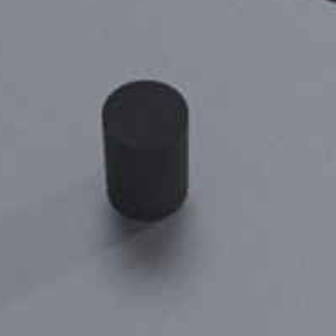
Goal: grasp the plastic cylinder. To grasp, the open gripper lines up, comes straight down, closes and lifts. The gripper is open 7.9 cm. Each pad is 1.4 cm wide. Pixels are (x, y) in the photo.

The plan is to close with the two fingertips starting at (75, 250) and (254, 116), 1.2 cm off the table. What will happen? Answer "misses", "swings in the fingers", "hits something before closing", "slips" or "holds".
holds
